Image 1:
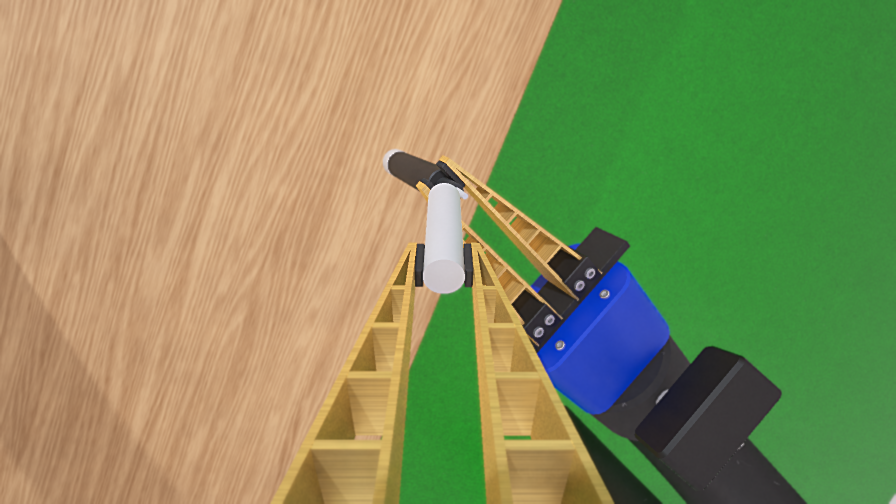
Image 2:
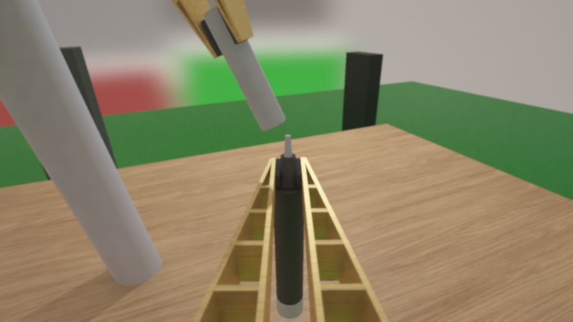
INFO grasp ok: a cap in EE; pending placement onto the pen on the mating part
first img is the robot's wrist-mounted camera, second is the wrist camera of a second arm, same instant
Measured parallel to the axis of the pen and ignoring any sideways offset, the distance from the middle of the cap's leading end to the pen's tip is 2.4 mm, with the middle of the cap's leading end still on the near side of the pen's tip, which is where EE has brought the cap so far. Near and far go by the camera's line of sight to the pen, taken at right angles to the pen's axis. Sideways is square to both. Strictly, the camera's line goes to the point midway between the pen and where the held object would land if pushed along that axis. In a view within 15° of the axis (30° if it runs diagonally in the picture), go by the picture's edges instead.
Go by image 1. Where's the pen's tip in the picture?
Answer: (465, 196)
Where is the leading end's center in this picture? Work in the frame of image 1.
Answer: (444, 197)
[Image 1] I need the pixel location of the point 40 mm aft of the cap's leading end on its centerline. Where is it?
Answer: (443, 258)
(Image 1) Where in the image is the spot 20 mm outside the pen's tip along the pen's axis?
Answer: (488, 207)
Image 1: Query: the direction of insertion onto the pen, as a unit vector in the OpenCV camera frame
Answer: [-0.36, -0.30, 0.88]
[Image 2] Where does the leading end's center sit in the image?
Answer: (273, 124)
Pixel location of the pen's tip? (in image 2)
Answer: (287, 135)
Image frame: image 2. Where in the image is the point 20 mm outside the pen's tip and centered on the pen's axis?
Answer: (287, 86)
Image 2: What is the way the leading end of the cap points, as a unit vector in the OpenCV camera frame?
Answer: [0.43, 0.85, 0.32]
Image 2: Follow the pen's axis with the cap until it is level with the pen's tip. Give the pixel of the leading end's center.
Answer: (274, 130)
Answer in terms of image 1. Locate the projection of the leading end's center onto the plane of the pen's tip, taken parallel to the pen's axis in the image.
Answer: (441, 196)
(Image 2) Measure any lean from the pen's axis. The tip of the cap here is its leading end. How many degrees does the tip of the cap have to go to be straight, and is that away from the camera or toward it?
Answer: 5°, away from the camera
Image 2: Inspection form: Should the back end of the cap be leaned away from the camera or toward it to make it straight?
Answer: The back end should be leaned 5° toward the camera.
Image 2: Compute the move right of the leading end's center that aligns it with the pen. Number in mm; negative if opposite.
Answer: 5.8
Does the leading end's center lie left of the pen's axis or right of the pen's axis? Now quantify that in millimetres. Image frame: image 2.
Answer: Left, 5.8 mm
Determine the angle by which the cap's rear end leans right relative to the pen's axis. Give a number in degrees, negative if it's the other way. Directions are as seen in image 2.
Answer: -24
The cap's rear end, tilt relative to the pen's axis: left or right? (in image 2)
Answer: Left
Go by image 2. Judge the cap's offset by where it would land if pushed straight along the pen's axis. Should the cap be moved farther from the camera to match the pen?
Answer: No
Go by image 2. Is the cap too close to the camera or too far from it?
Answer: Too far
